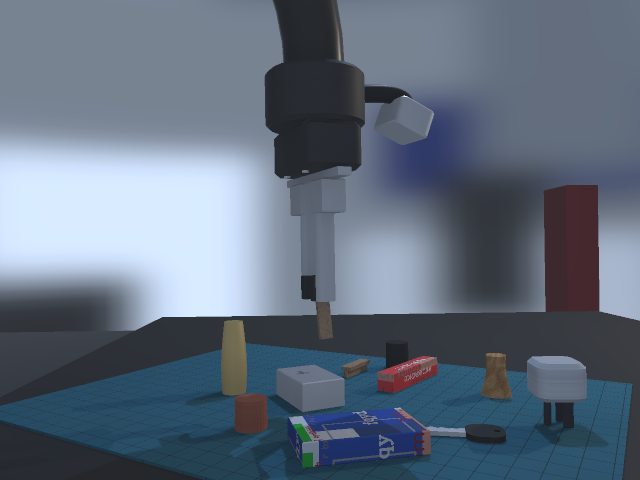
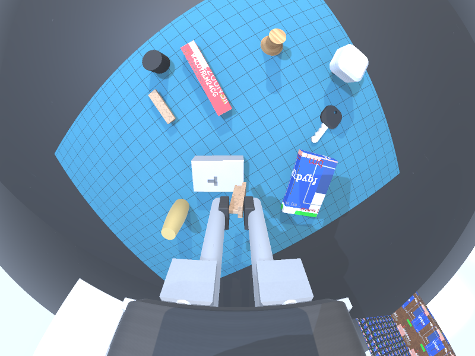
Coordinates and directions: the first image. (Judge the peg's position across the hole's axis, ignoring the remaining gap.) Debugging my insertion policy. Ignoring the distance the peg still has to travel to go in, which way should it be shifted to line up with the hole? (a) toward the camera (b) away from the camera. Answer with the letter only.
b

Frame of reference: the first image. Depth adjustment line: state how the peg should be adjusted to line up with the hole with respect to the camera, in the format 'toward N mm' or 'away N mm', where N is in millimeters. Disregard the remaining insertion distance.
away 23.0 mm

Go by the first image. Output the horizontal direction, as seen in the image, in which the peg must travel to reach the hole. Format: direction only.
left

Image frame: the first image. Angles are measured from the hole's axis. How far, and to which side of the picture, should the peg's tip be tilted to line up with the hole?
4.7° to the left

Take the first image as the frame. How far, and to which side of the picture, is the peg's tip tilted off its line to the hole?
4.7° to the right

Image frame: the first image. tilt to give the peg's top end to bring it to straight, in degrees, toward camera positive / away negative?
+4.6°

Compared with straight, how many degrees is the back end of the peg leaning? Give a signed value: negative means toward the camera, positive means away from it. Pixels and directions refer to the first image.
+4.6°
